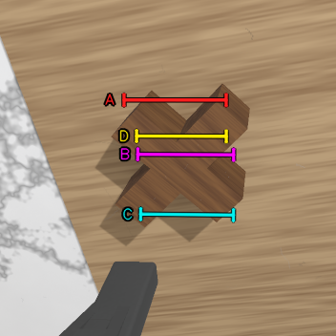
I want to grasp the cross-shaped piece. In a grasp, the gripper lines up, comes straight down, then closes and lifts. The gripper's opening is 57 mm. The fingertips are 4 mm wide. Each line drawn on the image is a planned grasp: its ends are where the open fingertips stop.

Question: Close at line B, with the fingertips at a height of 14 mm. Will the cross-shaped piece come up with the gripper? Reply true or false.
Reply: true
